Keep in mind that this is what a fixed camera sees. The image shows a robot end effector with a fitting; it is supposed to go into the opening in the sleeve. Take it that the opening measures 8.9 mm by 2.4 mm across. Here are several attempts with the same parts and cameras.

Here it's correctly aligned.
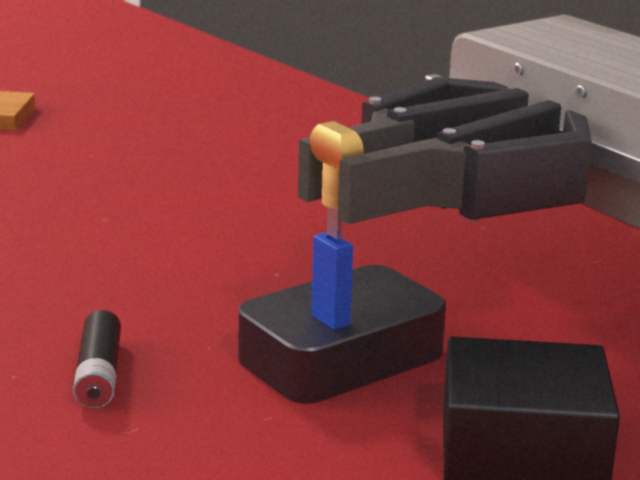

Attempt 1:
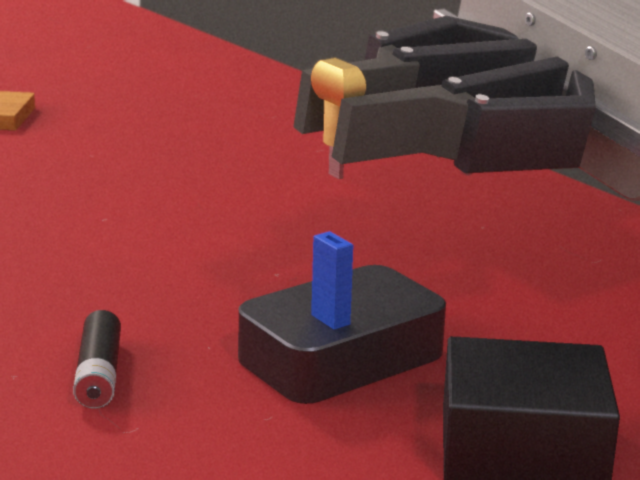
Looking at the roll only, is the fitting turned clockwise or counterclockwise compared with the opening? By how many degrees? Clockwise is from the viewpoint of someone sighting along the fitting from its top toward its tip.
0.0°
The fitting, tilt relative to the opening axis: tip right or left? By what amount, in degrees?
right, 0.1°
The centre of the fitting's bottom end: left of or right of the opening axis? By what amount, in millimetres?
0.0 mm
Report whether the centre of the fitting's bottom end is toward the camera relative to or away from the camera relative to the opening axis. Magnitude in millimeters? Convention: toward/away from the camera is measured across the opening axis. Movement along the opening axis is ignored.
0.0 mm
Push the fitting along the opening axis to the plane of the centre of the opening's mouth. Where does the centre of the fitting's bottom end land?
(333, 239)
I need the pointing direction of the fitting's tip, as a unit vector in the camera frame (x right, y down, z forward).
[-0.02, 0.92, 0.40]
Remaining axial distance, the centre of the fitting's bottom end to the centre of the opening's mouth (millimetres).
24.3 mm

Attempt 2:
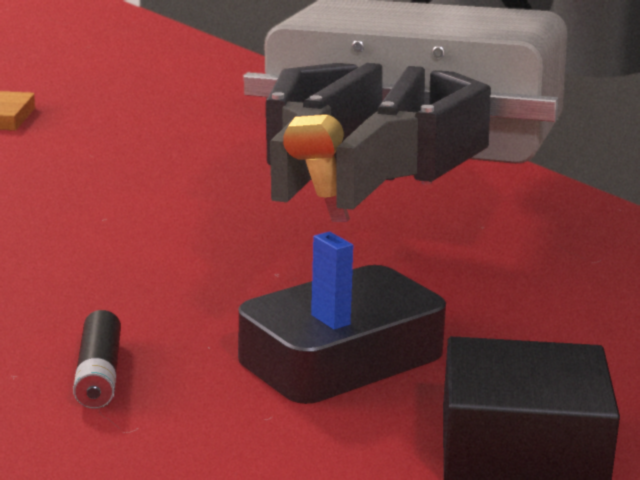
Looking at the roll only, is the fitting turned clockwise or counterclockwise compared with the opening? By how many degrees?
counterclockwise, 30.2°
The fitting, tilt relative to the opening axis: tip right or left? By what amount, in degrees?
right, 17.3°
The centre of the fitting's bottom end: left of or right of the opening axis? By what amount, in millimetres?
right, 2.3 mm
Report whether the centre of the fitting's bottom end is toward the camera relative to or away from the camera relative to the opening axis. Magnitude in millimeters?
toward, 2.3 mm
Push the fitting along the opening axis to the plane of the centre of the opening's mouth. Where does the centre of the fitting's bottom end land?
(339, 242)
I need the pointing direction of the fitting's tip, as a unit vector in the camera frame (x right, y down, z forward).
[0.28, 0.83, 0.49]
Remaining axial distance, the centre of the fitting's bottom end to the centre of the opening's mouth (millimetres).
8.3 mm

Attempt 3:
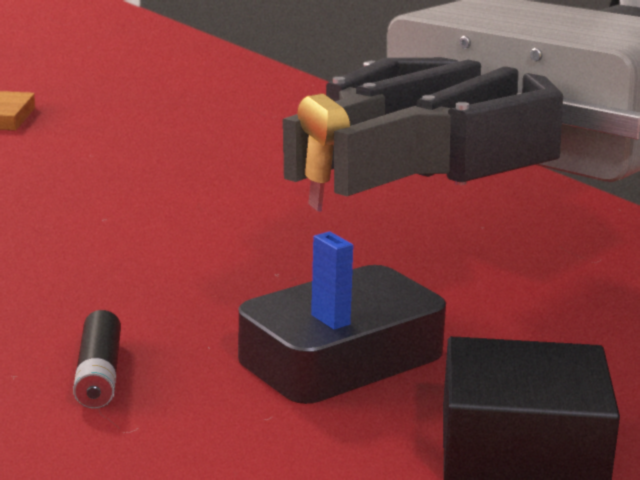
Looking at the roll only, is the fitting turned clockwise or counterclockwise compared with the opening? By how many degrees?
clockwise, 3.5°
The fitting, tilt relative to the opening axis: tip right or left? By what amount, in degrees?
left, 3.9°
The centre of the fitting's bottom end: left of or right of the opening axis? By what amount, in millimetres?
left, 7.0 mm
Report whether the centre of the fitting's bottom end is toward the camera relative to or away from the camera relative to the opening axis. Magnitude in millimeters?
away, 0.8 mm
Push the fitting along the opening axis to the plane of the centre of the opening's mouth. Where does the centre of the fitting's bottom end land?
(313, 238)
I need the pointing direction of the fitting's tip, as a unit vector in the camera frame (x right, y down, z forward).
[-0.09, 0.86, 0.49]
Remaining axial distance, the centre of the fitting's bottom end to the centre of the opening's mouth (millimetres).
12.0 mm

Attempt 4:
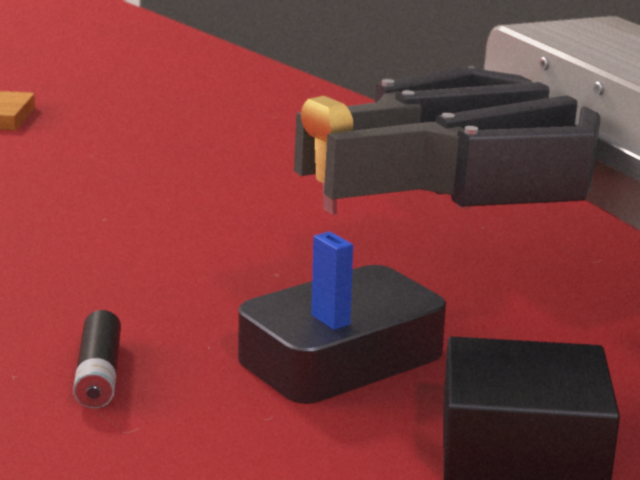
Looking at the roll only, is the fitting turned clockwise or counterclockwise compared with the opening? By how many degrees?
clockwise, 3.1°
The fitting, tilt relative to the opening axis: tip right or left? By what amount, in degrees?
right, 3.4°
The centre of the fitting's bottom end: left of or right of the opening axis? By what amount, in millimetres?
left, 1.5 mm
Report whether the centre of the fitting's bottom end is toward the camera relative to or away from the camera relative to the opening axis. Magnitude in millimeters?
away, 1.3 mm
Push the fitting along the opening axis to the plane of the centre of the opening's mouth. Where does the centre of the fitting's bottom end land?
(329, 237)
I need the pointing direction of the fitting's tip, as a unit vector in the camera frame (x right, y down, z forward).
[0.03, 0.92, 0.39]
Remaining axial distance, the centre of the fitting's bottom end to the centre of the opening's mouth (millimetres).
10.2 mm

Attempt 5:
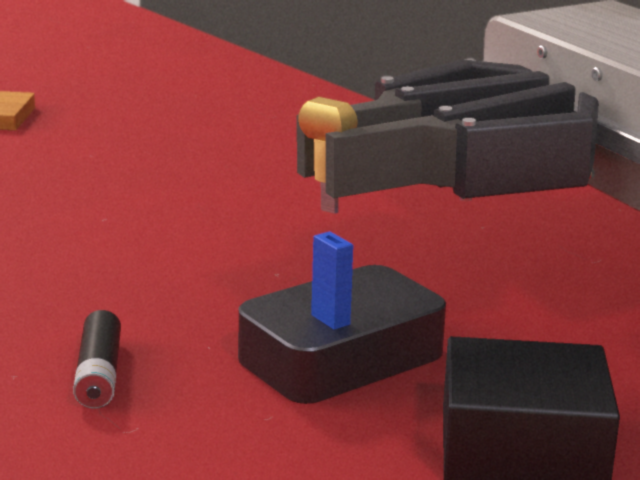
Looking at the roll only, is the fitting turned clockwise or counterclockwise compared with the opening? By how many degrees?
counterclockwise, 16.9°
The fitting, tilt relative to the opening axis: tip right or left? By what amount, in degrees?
right, 2.3°
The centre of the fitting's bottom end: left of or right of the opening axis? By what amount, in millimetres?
left, 1.8 mm
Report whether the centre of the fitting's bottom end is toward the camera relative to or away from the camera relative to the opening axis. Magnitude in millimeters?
away, 3.7 mm
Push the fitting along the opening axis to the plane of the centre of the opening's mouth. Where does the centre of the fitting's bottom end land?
(328, 235)
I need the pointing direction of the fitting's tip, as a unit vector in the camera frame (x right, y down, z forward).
[0.01, 0.92, 0.40]
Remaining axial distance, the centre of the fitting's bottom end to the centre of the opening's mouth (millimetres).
9.3 mm

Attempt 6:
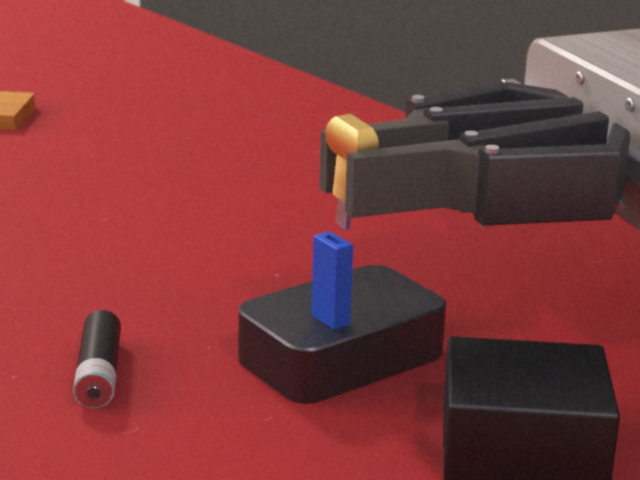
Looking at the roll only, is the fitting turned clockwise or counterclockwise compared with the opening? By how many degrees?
clockwise, 0.6°
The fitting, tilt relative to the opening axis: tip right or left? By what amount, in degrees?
left, 4.0°
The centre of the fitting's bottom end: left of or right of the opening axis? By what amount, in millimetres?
right, 2.9 mm
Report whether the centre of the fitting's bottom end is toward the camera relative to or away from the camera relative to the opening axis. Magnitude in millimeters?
away, 4.2 mm
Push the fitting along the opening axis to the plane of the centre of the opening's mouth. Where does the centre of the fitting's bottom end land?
(341, 235)
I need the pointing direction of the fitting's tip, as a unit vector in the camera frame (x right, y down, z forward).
[-0.09, 0.87, 0.48]
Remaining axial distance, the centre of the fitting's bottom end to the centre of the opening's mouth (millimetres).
3.7 mm

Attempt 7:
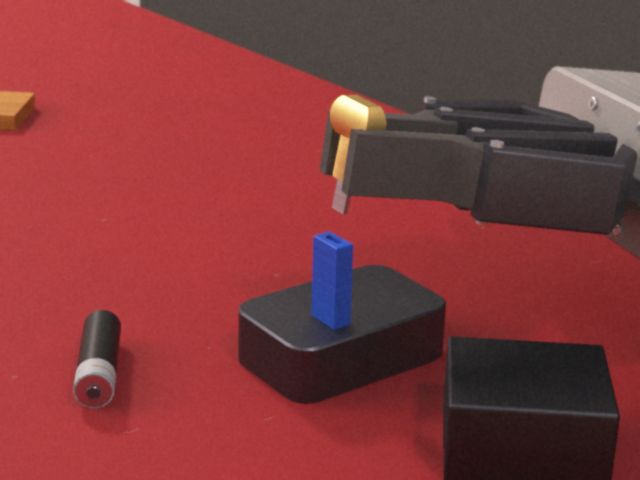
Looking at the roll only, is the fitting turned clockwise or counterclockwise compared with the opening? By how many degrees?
counterclockwise, 4.6°
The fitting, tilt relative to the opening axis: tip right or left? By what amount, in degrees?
left, 9.2°
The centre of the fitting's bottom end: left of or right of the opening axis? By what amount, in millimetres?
right, 1.6 mm
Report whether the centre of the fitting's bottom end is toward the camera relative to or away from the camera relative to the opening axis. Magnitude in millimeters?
toward, 2.0 mm
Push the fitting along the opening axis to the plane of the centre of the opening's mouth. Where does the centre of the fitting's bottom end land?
(337, 241)
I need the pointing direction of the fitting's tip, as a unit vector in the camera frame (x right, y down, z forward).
[-0.19, 0.91, 0.36]
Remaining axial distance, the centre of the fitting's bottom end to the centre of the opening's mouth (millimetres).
12.0 mm
